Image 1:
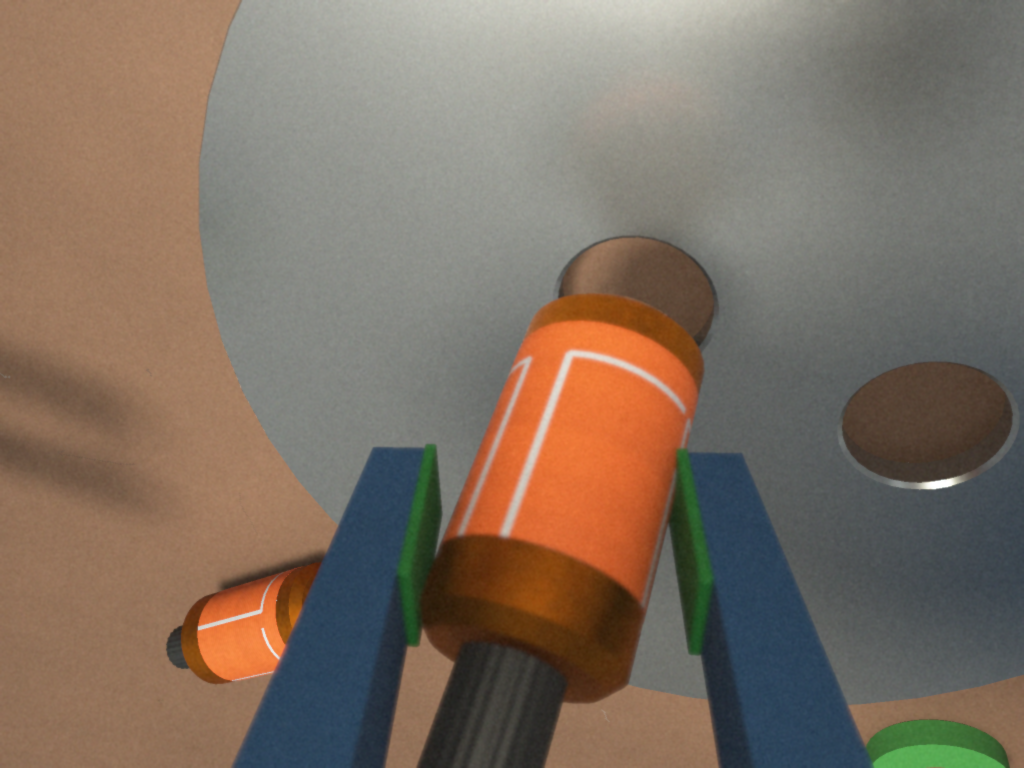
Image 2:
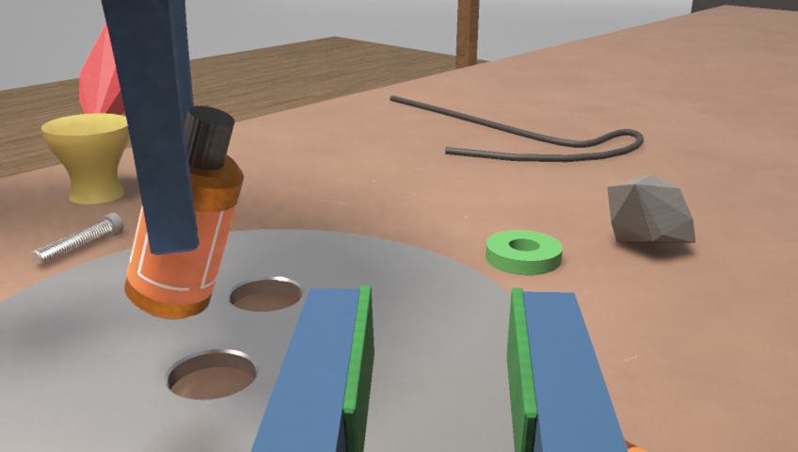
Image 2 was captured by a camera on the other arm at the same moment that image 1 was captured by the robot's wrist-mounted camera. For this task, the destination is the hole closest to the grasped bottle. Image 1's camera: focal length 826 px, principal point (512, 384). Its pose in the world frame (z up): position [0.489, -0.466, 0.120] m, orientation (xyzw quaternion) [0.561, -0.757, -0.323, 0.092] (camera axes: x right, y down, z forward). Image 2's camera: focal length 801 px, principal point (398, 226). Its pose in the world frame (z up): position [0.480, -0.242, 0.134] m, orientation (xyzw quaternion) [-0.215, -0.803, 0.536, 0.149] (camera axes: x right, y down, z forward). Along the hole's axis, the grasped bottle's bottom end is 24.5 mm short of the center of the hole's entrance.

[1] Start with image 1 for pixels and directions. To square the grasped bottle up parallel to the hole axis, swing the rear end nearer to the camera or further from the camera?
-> nearer
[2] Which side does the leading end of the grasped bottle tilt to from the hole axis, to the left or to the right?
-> right
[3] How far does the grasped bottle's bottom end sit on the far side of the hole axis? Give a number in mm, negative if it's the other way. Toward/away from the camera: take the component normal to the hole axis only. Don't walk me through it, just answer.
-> -10.0
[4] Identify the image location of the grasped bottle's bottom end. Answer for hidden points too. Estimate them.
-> (617, 343)
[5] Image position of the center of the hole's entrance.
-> (633, 310)
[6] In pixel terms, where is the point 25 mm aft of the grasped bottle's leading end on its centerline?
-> (562, 515)
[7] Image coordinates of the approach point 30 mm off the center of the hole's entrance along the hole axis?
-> (608, 432)
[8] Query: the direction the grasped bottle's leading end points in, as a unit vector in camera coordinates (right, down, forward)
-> [0.31, -0.79, 0.53]
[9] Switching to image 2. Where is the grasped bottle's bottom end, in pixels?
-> (166, 298)
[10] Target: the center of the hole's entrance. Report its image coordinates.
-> (212, 373)
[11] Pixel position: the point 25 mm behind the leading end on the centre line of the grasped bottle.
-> (186, 219)
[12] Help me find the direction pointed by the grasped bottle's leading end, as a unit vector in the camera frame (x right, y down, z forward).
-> [-0.32, 0.85, 0.41]
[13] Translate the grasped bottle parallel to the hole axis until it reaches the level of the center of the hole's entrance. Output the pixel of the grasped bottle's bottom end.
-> (175, 376)
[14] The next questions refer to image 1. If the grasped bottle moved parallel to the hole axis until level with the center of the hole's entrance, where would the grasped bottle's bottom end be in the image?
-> (637, 253)
